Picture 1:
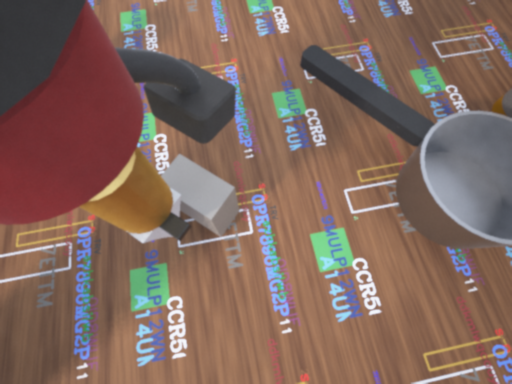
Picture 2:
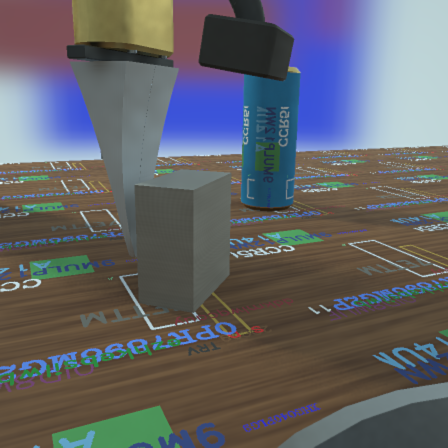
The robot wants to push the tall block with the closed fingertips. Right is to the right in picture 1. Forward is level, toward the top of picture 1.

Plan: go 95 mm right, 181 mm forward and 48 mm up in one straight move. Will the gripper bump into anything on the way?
Yes.
